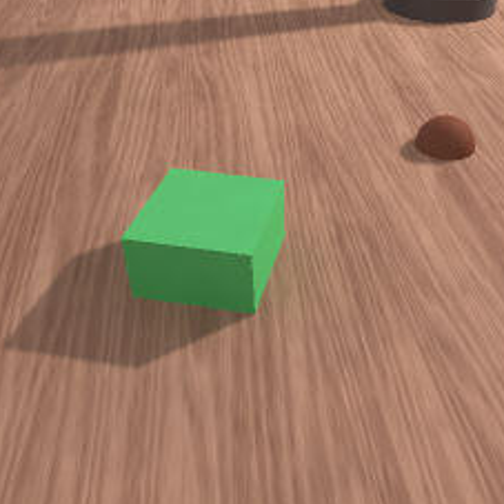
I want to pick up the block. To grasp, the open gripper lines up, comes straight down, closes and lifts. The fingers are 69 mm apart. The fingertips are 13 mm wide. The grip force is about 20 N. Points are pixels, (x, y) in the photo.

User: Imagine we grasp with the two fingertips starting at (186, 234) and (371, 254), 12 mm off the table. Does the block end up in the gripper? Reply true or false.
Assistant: false
